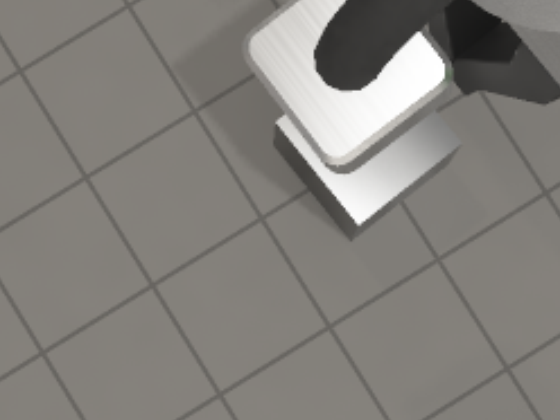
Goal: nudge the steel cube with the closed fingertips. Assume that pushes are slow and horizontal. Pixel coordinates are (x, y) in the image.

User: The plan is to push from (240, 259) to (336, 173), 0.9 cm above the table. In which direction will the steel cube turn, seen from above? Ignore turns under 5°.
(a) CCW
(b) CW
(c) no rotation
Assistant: c
